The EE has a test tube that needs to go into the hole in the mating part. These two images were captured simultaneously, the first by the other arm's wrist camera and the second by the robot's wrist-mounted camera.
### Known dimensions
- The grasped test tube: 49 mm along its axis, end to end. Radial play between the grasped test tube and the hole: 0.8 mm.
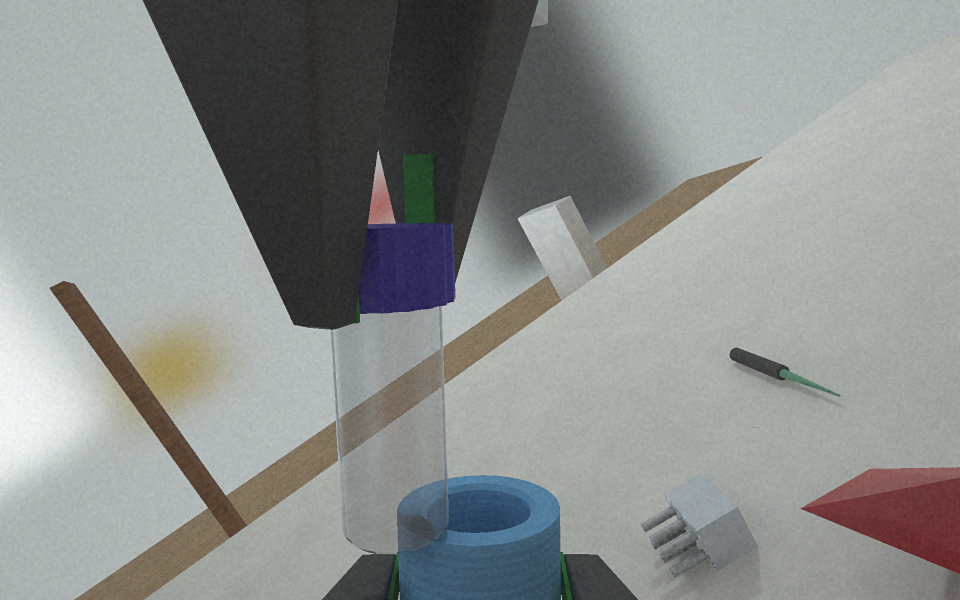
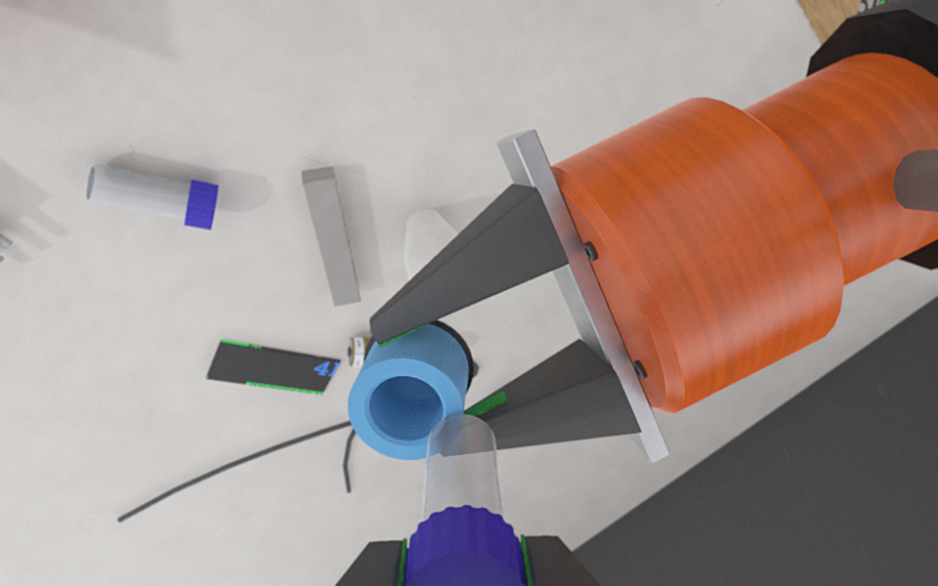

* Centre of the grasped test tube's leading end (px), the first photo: [396, 526]
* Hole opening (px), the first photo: [478, 505]
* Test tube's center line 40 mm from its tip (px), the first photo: [385, 287]
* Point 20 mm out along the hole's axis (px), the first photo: [475, 397]
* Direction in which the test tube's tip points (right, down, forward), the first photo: [0.02, 0.99, 0.16]
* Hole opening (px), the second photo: [405, 411]
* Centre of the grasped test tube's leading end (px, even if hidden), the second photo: [461, 442]
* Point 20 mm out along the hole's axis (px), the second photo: [390, 459]
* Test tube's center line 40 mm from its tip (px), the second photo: [464, 560]
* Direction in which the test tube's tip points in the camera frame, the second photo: [-0.03, -0.30, 0.95]
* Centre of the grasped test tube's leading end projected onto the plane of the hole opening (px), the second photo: [461, 440]
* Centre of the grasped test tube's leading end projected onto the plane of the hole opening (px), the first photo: [396, 531]
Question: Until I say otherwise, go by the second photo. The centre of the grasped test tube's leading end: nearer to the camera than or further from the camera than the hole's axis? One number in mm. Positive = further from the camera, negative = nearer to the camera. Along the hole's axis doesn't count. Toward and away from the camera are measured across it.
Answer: +5.4
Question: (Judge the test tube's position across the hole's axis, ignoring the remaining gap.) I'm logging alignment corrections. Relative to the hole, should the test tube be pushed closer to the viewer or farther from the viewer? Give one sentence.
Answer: It should be pushed closer to the viewer.
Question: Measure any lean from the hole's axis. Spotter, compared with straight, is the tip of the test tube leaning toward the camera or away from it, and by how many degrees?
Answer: Away from the camera, 3°
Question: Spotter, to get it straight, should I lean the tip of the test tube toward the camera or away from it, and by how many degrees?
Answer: Toward the camera, 3°
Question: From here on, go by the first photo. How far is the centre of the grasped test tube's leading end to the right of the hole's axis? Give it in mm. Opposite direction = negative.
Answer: -14.2
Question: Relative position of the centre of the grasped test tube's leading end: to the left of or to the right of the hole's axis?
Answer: Left
